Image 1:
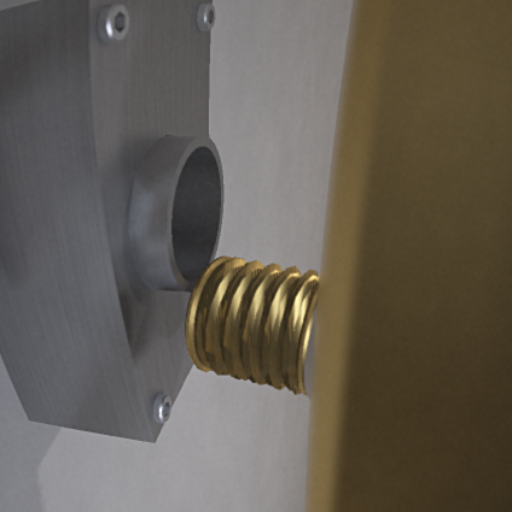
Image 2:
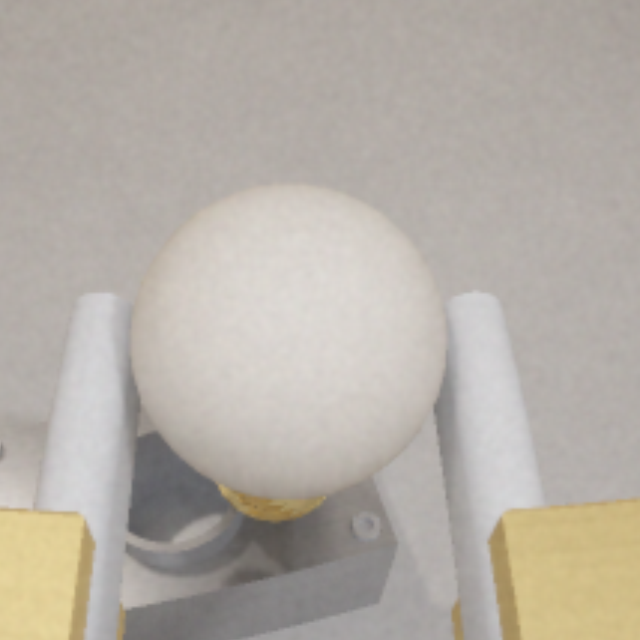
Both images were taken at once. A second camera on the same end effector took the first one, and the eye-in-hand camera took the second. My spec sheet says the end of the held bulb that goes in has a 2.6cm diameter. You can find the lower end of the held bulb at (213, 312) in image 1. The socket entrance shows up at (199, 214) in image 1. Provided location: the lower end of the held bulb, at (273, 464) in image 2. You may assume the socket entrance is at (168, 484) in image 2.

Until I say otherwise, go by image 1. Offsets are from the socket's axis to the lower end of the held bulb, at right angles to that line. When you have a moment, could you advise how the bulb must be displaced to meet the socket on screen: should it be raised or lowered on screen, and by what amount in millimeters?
Raised, 20.2 mm
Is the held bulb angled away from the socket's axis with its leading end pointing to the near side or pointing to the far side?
far side
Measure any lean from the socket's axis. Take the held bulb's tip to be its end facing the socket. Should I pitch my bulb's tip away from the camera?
No.
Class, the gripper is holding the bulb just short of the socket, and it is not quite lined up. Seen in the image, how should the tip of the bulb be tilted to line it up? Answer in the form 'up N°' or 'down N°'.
down 5°
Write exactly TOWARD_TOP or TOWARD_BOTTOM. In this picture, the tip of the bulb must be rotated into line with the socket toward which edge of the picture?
TOWARD_BOTTOM
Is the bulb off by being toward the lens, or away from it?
Away from the lens, 8.8 mm.
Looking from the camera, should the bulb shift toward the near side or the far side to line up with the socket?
Near side
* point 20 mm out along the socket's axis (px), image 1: (297, 220)
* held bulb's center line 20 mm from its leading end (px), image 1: (298, 330)
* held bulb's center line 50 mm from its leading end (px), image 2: (286, 357)
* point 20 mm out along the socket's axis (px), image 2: (158, 433)
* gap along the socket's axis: 2.4 mm
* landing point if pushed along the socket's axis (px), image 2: (273, 470)
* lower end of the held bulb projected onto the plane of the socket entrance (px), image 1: (203, 311)
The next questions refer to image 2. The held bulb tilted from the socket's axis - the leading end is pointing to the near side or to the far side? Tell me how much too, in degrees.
far side, 11 degrees
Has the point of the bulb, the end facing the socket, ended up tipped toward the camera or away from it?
Away from it
